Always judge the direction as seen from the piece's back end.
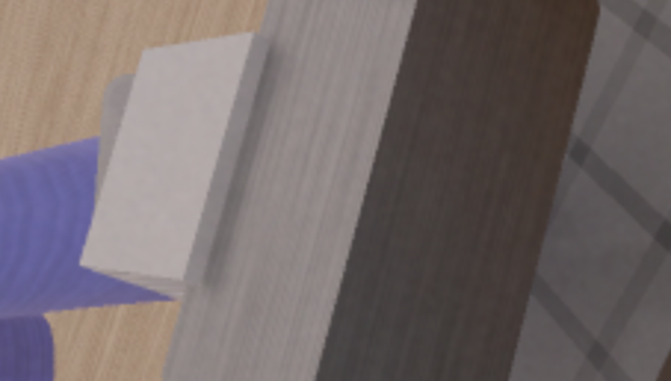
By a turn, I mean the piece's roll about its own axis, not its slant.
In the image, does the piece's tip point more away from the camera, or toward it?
Away

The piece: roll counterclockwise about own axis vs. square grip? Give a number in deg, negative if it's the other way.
-17
